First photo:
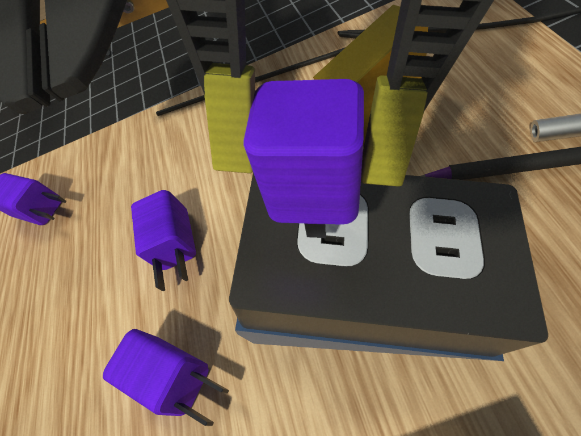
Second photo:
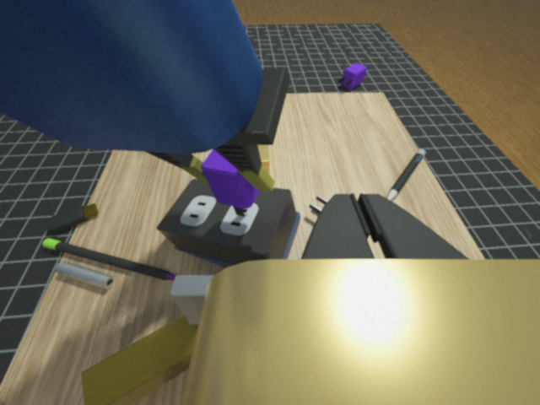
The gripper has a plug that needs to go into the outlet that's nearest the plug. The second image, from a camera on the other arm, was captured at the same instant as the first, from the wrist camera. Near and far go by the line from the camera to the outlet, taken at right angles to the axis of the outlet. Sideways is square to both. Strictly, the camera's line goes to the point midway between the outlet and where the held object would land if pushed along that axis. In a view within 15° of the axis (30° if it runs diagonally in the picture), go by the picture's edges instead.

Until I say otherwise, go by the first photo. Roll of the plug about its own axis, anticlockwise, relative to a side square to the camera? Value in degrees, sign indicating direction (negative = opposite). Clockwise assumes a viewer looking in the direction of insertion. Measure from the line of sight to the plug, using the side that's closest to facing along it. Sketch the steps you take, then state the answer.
Across its leading end, its midline runs from (308, 218) to (327, 219)
Square to the camera, that would run from (308, 220) to (327, 218)
So it's rolled about 10° clockwise
Final answer: -10

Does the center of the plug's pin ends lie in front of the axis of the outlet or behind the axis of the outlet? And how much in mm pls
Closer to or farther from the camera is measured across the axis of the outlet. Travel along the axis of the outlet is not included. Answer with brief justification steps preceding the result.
The first photo: leading end at (317, 219), outlet at (333, 224)
The second photo: leading end at (244, 208), outlet at (239, 217)
Let g be the gap along the axis, d the offset away from the first photo's camera, and s the offset to the right in the first photo
s ≈ -5.7 mm
In the first photo it looks 0.4 mm out along the axis: 0.47 g + 0.88 d + 0.04 s = 0.4
In the second photo it looks 3.7 mm out along the axis: 0.67 g - 0.43 d + 0.6 s = 3.7
Solving: g = 8.3 mm, d = -3.7 mm
Final answer: in front, 3.7 mm

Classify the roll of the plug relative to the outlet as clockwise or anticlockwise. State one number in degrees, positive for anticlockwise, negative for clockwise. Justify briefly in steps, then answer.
Across its leading end, its midline runs from (308, 218) to (327, 219)
Matched to the outlet, that would run from (308, 218) to (327, 219)
So it's rolled about 0°
Final answer: 0

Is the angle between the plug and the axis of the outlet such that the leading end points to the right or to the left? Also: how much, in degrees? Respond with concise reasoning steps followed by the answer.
Leading end at (317, 219)
30 mm back along its center line: (311, 164)
If it were straight, that would be at (325, 166)
The difference has a component of 15.0 px to the left
At about 3.75 px/mm, that's 15.0 / 3.75 = 4.0 mm
Its rear end leans asin(4.0 / 30) = 8° that way, so its leading end points to the right
Final answer: right, 8 deg
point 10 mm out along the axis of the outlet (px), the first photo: (336, 210)
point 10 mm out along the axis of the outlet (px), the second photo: (234, 209)
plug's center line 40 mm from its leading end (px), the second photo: (230, 169)
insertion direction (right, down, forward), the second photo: [0.23, 0.63, 0.74]
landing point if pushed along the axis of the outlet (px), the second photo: (247, 215)
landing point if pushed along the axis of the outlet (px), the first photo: (316, 229)
